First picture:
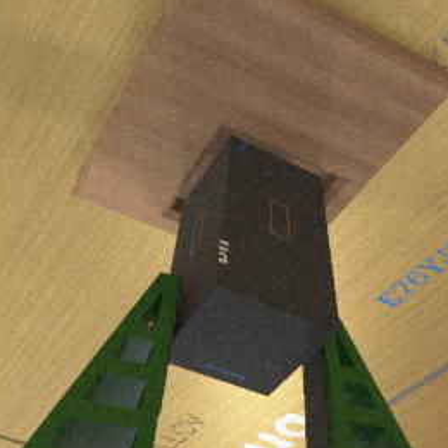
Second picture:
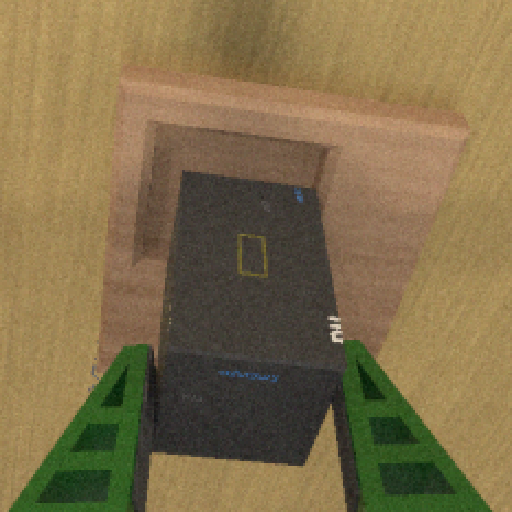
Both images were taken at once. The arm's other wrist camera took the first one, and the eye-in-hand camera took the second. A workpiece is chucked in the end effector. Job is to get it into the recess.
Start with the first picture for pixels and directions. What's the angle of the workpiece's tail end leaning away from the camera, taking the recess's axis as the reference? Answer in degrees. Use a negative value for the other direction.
-2
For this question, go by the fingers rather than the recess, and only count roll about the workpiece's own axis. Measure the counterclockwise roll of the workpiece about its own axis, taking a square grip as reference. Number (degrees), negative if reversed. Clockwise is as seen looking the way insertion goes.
-12
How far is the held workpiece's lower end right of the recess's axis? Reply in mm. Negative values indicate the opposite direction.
-0.4
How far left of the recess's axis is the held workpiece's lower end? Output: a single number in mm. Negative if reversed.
0.4
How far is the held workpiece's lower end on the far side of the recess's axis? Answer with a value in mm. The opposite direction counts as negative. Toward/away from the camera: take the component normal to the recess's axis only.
-4.2
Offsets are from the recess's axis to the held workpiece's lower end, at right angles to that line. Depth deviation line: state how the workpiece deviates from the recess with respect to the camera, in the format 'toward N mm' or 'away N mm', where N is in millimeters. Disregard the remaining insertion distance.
toward 4.2 mm
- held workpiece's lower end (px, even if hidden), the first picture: (251, 188)
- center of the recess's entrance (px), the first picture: (251, 198)
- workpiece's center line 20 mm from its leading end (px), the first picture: (248, 247)
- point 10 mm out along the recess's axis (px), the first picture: (250, 226)
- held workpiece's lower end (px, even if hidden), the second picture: (238, 229)
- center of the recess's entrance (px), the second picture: (230, 212)
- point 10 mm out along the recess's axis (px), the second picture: (230, 243)
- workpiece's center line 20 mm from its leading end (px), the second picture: (239, 299)
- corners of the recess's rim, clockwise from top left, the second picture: (155, 130), (330, 154), (293, 282), (140, 264)
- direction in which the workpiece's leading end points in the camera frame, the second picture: [-0.01, -0.60, 0.80]
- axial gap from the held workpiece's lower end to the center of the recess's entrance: 0.7 mm
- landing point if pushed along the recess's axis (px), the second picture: (238, 227)
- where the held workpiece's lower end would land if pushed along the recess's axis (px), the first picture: (251, 187)
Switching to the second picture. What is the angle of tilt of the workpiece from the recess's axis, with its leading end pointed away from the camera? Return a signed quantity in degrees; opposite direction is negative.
-2
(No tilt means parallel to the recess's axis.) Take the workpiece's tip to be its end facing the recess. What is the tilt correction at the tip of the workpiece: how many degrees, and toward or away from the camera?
2° away from the camera
